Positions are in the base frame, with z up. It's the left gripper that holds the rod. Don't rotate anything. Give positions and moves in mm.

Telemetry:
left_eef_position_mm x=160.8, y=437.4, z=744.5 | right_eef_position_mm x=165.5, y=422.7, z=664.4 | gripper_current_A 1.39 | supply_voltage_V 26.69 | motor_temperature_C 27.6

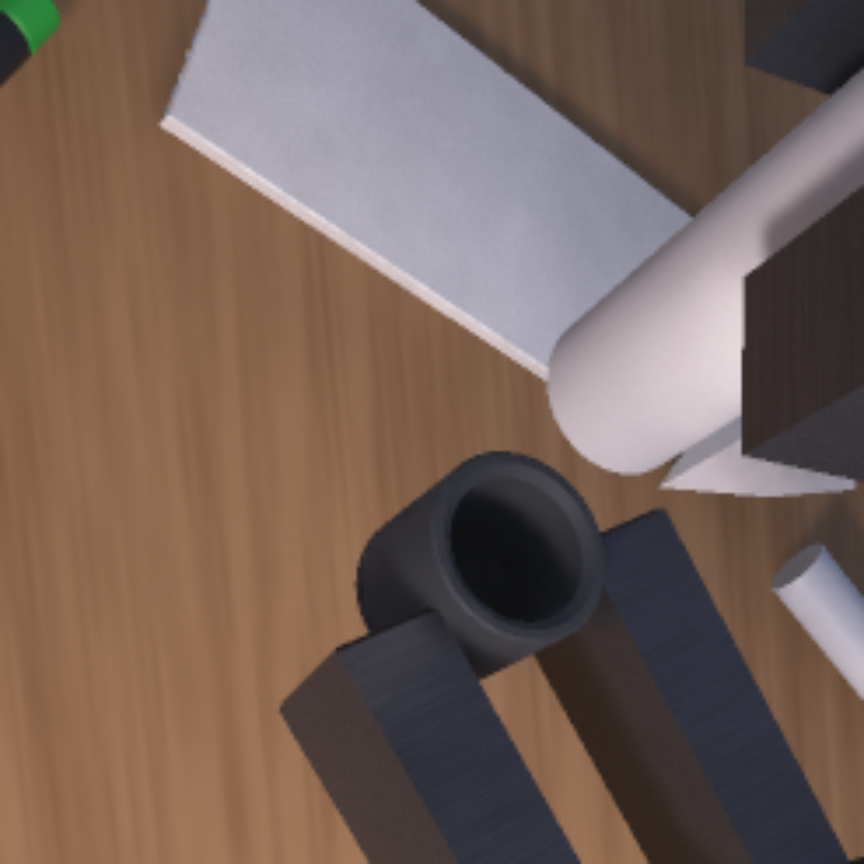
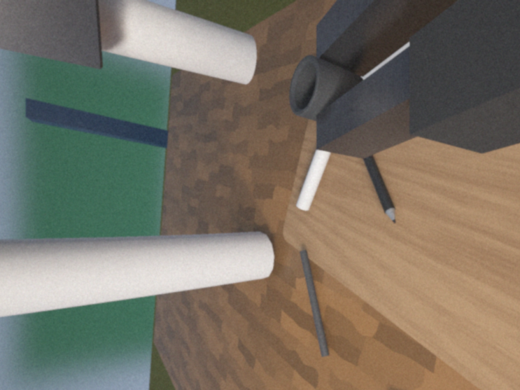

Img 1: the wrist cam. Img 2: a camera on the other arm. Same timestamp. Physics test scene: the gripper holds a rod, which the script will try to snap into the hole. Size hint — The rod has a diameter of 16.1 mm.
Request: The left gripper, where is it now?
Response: x=160.8, y=437.4, z=744.5
